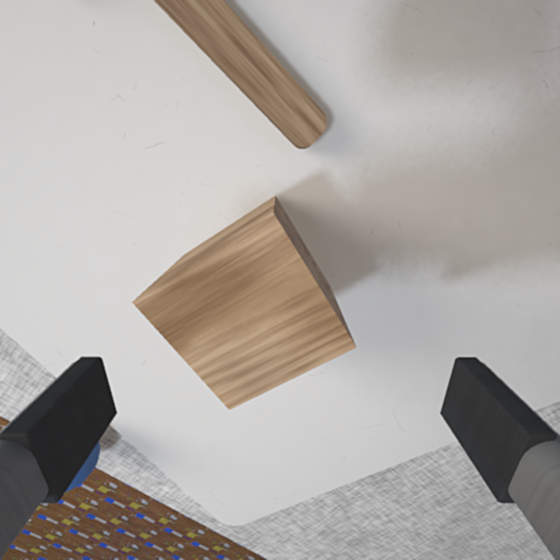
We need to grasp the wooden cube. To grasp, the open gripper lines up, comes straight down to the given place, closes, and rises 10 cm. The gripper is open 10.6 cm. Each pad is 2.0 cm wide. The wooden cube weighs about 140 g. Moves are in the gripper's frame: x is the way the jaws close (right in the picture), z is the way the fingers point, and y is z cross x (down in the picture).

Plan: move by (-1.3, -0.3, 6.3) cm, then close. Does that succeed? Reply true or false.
true
